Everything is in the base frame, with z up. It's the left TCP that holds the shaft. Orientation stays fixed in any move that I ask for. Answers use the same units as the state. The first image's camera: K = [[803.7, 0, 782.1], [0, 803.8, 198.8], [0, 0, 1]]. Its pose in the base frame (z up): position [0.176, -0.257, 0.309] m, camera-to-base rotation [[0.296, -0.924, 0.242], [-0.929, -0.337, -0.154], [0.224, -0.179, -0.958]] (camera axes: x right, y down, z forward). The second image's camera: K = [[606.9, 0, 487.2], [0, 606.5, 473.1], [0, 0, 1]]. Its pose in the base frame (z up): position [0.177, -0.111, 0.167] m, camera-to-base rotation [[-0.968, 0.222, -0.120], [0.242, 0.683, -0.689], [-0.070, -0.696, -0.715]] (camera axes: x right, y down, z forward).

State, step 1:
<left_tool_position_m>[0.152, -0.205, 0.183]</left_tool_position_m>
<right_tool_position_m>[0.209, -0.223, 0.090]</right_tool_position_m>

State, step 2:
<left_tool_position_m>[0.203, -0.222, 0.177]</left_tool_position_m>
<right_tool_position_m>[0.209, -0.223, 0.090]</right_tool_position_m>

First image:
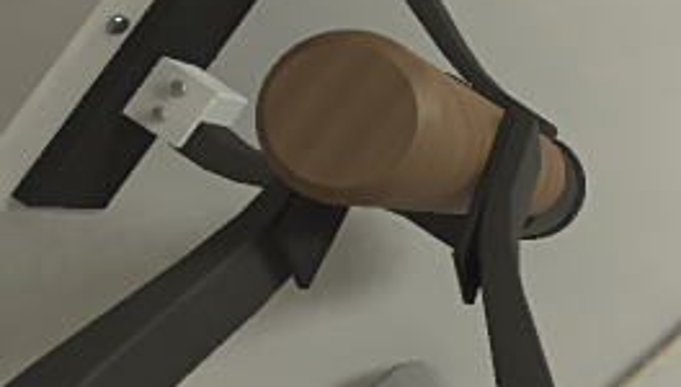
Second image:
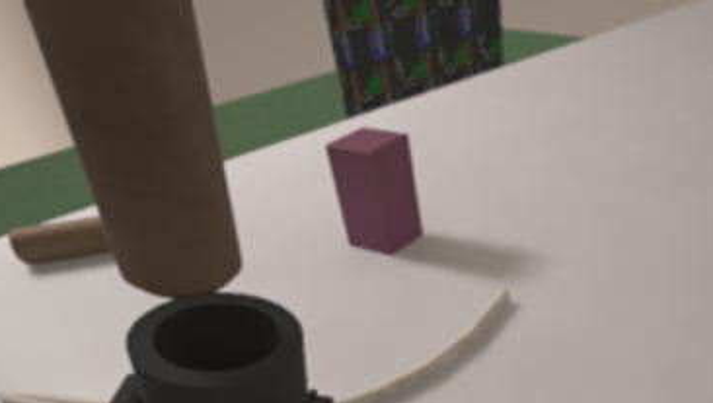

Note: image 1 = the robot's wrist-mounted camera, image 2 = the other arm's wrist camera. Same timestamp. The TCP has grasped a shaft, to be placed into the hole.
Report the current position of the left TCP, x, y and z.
[0.203, -0.222, 0.177]
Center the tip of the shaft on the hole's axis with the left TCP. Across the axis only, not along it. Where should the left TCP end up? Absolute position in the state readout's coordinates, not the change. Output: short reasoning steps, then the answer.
Now at [0.203, -0.222, 0.177]
Move by [-0.005, 0.009, -0.002]
x: 0.203 - 0.005 = 0.198
y: -0.222 + 0.009 = -0.213
z: 0.177 - 0.002 = 0.175
Answer: [0.198, -0.213, 0.175]
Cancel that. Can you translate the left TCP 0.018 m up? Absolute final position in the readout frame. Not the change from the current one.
[0.203, -0.222, 0.195]
